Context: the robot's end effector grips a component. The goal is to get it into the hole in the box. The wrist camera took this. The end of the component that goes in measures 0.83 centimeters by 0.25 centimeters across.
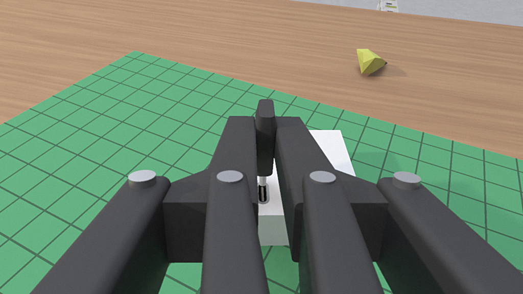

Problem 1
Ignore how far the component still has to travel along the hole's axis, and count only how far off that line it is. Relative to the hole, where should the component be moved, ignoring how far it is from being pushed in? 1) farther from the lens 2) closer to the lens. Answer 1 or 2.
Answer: 2
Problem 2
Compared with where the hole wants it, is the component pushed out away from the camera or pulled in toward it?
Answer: Pushed out
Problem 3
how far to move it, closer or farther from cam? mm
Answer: closer, 2.9 mm
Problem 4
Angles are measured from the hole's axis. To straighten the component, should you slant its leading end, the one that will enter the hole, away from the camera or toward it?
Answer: toward
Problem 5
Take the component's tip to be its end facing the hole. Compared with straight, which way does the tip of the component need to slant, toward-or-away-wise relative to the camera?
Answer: Toward the camera
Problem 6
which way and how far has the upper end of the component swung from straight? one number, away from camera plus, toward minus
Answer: -3.3°
